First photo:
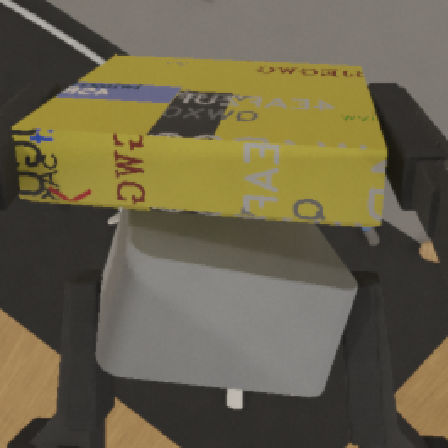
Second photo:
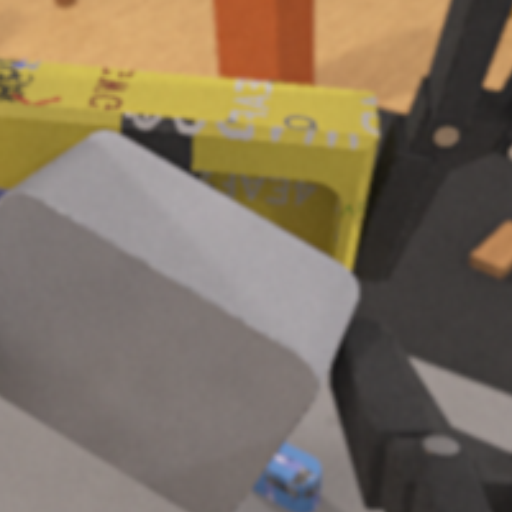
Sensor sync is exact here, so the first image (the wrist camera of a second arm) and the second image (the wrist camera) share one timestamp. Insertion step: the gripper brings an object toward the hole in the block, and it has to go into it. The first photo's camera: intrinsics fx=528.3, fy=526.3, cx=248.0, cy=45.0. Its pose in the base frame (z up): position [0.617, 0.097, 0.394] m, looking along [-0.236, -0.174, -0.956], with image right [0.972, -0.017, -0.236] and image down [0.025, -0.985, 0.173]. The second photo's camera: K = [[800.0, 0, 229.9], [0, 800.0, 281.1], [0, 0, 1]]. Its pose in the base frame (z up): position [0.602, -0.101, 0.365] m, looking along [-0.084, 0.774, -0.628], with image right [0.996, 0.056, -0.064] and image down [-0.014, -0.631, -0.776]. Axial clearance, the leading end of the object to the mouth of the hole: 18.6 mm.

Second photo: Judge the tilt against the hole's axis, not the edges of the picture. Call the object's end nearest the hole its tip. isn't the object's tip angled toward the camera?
no

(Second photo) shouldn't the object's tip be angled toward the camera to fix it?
yes

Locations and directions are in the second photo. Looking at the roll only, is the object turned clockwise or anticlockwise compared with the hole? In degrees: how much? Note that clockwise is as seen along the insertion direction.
clockwise, 19°

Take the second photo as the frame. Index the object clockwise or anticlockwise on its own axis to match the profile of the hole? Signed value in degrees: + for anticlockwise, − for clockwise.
19

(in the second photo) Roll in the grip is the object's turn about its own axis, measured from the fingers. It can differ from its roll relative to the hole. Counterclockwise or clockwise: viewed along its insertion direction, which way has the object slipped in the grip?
It has slipped clockwise in the grip.

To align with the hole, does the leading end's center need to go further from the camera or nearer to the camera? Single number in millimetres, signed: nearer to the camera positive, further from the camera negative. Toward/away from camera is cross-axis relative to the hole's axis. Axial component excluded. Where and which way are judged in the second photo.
-8.2

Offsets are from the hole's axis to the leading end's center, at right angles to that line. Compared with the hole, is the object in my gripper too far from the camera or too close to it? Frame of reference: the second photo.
It's too close to the camera.

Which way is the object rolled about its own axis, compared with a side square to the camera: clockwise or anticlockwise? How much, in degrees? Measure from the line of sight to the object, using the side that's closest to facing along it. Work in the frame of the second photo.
anticlockwise, 10°
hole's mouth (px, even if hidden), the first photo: (239, 153)
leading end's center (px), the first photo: (236, 228)
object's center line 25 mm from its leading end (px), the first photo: (210, 311)
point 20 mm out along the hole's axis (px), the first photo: (238, 216)
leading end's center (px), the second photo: (187, 286)
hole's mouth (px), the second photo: (195, 257)
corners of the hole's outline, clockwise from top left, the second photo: (50, 156), (347, 184), (319, 342), (70, 316)
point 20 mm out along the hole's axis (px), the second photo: (183, 320)
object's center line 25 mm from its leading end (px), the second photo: (132, 355)
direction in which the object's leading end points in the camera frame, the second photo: [0.34, -0.48, 0.81]
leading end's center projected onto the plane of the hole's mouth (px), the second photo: (198, 228)
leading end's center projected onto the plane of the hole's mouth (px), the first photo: (236, 167)

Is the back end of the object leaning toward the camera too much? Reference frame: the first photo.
Yes

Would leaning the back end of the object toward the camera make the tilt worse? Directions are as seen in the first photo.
Yes

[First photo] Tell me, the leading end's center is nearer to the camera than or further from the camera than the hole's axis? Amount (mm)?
nearer, 8.2 mm

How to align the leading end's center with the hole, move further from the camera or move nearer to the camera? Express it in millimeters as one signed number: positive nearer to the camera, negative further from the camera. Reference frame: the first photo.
-8.2
